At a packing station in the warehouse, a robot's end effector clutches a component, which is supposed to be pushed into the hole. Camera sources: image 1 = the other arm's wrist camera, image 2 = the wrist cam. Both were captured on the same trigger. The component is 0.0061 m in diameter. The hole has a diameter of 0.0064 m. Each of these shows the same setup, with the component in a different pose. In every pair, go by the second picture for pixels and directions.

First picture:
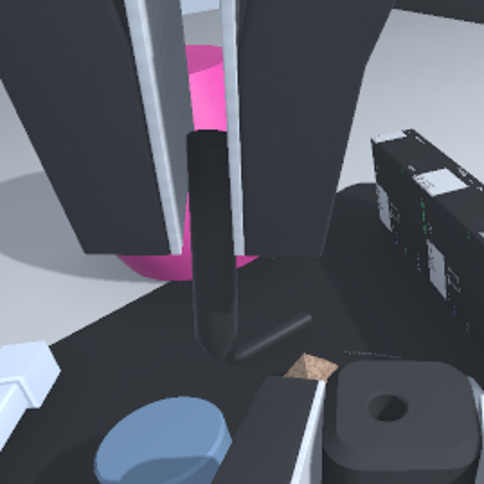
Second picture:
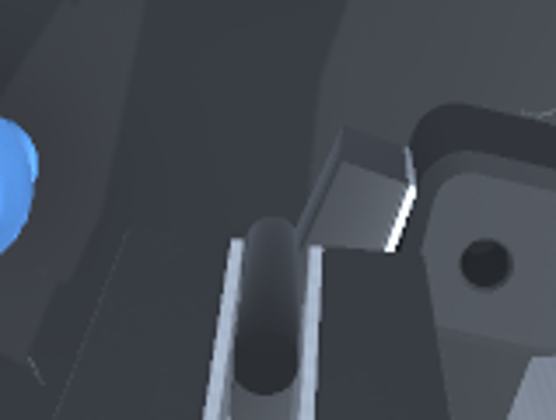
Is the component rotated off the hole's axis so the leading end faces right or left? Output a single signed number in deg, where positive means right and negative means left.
-4
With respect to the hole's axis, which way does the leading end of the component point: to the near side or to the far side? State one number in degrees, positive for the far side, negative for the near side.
0

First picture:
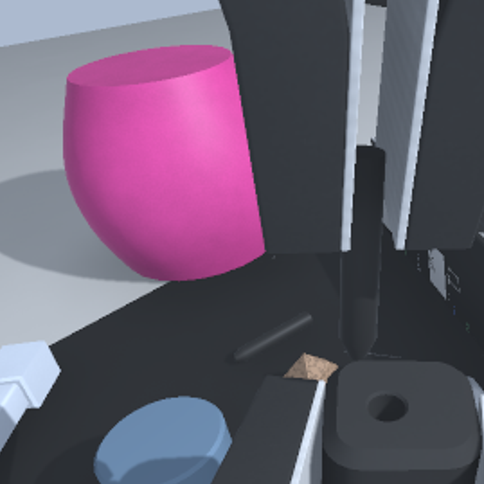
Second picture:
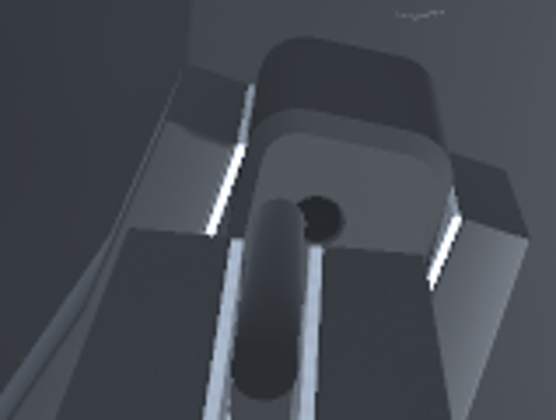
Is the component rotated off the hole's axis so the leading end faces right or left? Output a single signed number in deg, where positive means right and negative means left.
0
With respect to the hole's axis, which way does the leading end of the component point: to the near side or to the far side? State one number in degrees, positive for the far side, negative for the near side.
+4
